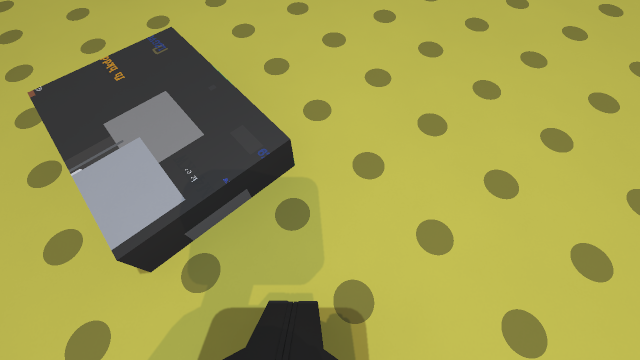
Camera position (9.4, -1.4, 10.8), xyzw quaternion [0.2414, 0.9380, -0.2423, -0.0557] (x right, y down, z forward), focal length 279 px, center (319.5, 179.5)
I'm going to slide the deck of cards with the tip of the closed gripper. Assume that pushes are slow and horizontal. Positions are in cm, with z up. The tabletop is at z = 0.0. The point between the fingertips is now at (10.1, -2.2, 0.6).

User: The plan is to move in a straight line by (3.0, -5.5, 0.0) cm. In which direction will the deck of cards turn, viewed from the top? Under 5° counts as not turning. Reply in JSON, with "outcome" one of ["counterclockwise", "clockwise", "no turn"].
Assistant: {"outcome": "clockwise"}
